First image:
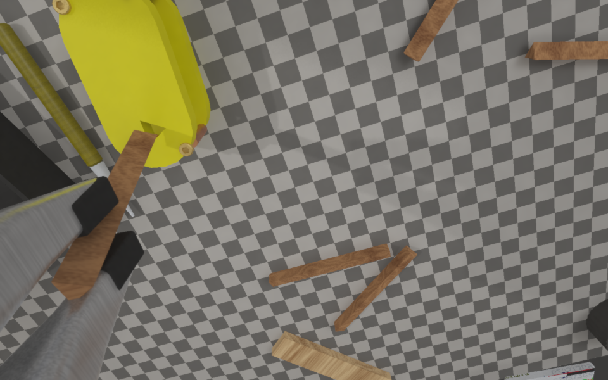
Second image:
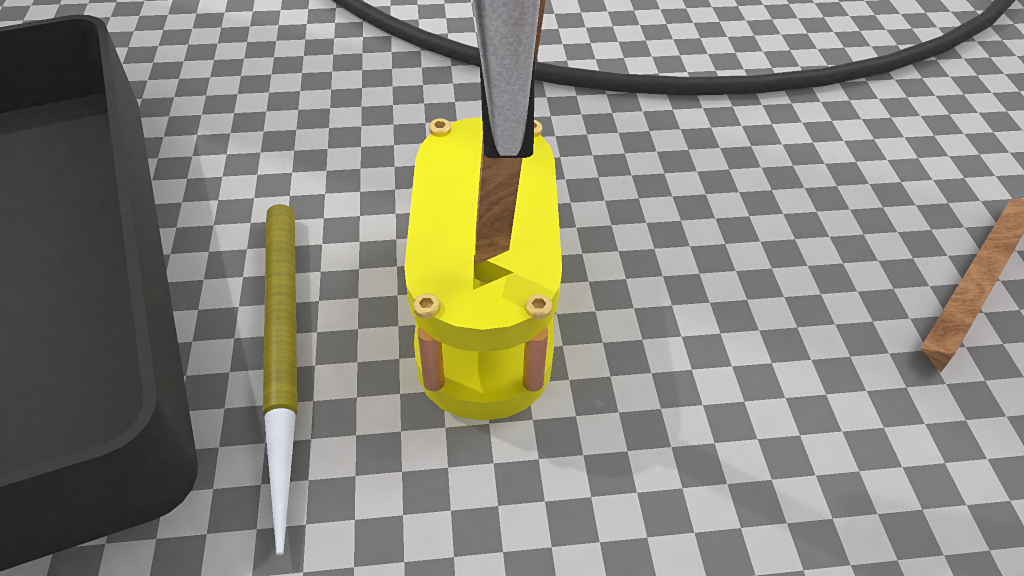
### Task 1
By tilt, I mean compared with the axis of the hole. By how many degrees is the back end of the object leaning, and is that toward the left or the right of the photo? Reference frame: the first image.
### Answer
5°, toward the right.
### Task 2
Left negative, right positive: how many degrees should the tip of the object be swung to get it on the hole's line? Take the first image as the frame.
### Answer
5°
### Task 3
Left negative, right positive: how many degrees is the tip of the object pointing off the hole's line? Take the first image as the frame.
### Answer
-5°
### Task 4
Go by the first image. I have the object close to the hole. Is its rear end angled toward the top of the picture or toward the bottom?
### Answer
Bottom
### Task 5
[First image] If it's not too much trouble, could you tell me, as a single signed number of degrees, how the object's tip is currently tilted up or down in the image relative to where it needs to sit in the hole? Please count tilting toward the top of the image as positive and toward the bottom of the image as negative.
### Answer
+10°
